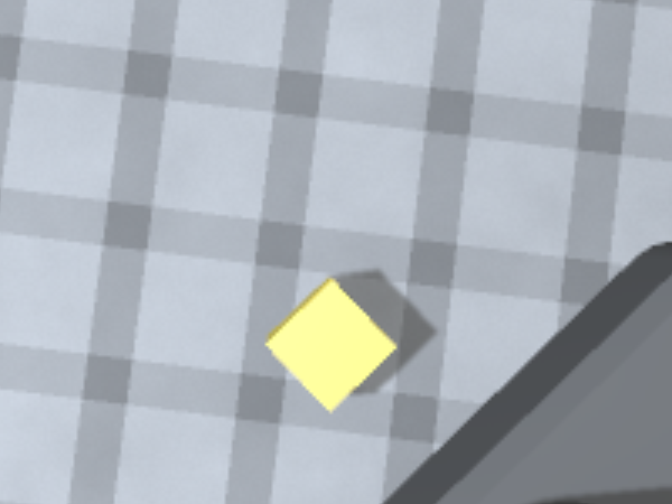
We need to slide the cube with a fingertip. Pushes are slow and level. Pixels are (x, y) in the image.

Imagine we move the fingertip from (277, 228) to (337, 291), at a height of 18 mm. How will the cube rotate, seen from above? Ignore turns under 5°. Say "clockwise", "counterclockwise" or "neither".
clockwise
